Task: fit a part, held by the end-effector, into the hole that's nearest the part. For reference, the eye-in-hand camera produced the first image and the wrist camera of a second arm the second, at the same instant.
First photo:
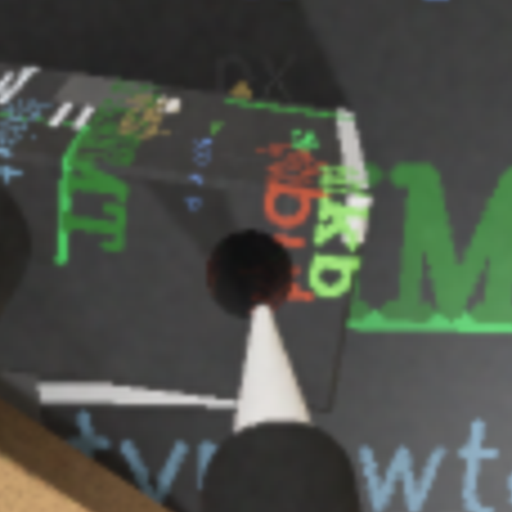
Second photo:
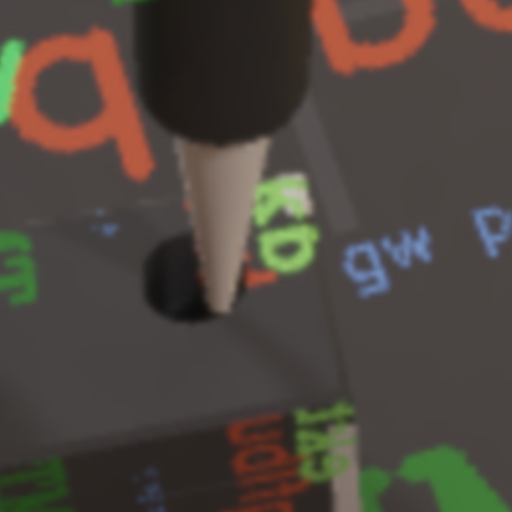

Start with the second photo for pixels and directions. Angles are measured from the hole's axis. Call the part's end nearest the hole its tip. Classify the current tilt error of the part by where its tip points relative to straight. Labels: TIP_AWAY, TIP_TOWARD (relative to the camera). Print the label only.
TIP_AWAY
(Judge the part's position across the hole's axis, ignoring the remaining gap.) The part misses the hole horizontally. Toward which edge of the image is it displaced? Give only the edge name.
right
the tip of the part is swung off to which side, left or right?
left
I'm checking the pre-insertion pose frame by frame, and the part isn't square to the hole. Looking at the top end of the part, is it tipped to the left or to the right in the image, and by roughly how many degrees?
To the right, about 3.9°
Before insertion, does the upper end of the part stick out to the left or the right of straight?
right
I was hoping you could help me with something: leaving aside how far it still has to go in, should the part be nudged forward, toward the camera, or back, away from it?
back
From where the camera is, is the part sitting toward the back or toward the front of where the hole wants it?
front
